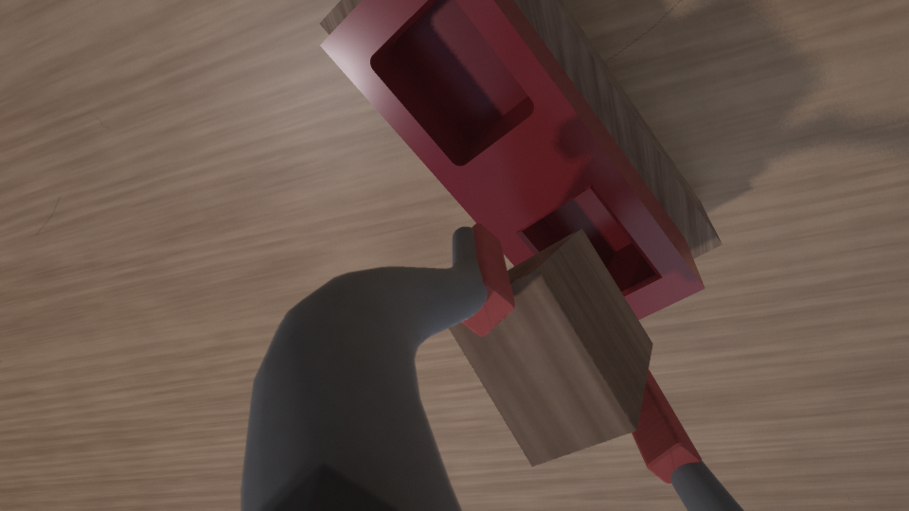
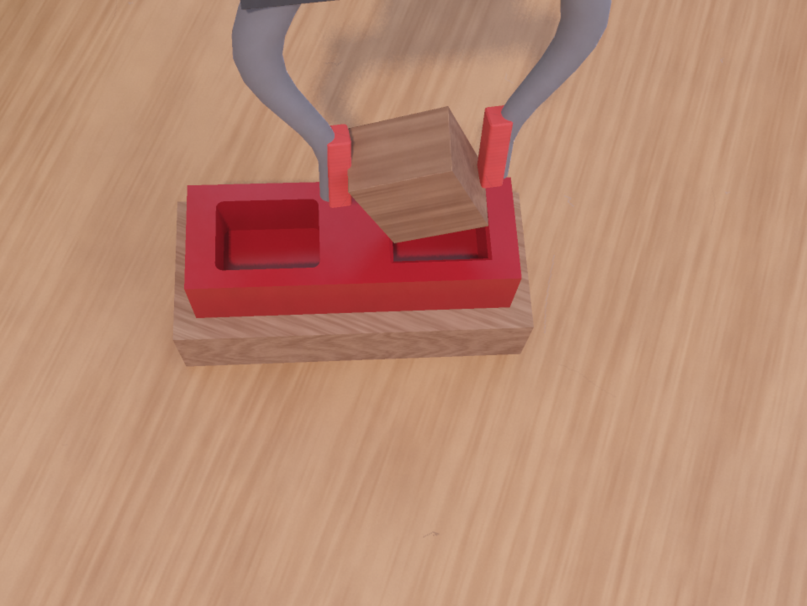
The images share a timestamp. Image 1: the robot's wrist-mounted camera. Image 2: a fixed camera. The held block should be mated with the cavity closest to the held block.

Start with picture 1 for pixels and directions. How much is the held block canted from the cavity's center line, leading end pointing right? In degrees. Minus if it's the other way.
11

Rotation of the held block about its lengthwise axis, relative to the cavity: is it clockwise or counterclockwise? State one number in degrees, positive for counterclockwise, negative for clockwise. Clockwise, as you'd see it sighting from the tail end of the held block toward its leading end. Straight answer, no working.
-1

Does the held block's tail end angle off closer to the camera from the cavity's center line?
Yes

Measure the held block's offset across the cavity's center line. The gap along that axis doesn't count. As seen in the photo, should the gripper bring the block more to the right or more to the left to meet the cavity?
It should bring it more to the right.

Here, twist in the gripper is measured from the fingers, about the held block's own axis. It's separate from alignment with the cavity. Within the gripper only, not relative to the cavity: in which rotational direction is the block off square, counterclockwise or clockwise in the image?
Clockwise

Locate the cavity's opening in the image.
[588, 254]

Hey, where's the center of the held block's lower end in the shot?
[578, 304]

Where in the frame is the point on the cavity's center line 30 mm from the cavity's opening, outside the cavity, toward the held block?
[594, 318]

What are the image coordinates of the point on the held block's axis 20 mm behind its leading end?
[560, 332]

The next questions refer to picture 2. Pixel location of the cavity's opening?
[439, 229]

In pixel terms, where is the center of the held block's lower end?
[439, 205]

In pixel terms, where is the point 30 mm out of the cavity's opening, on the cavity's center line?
[446, 190]

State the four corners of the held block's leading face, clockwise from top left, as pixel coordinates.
[392, 185], [483, 166], [488, 226], [394, 243]

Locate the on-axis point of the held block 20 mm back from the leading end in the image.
[420, 179]

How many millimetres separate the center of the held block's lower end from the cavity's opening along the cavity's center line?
24.8 mm

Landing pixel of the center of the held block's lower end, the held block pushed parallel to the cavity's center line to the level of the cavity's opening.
[433, 236]

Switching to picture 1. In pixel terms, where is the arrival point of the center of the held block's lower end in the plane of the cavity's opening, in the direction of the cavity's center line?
[576, 254]
